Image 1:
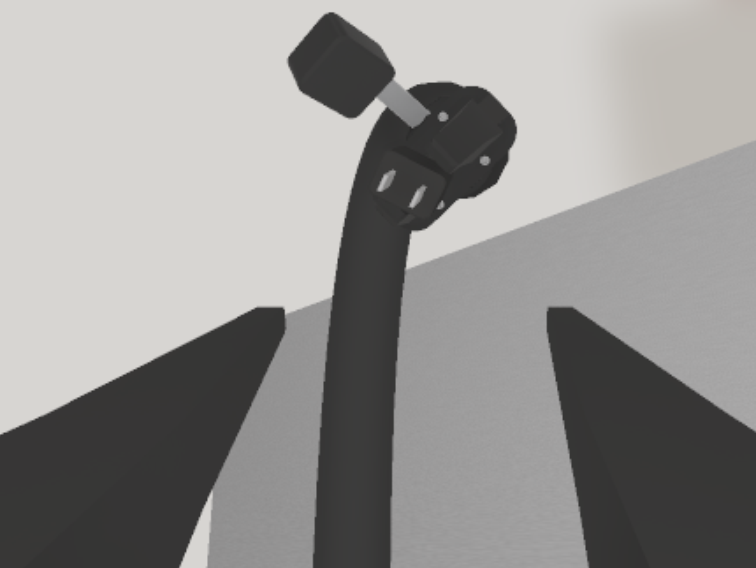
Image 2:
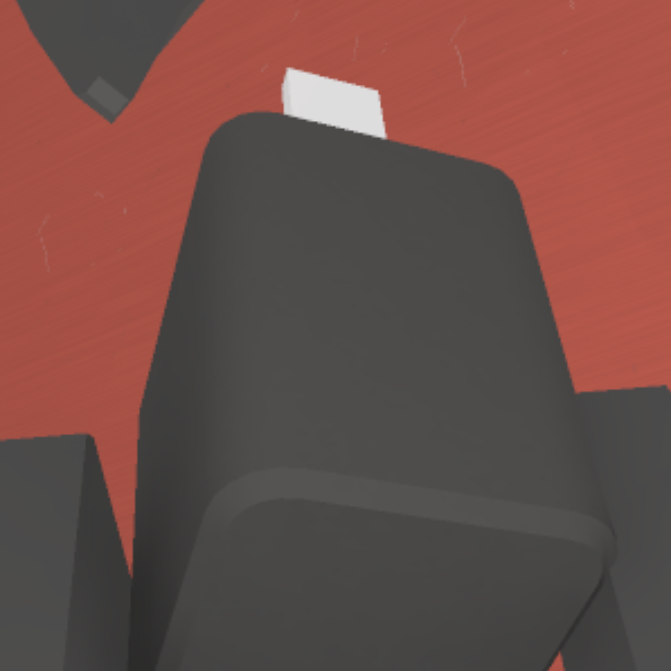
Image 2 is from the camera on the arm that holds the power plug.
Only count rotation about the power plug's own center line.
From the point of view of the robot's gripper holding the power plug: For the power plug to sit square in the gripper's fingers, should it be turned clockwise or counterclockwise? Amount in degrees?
counterclockwise, 19.5°
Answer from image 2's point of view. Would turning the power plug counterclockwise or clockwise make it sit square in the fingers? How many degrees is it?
counterclockwise, 19.5°
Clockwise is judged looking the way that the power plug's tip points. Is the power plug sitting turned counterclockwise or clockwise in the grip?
clockwise
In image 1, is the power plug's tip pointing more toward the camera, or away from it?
toward
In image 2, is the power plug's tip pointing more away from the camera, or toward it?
away
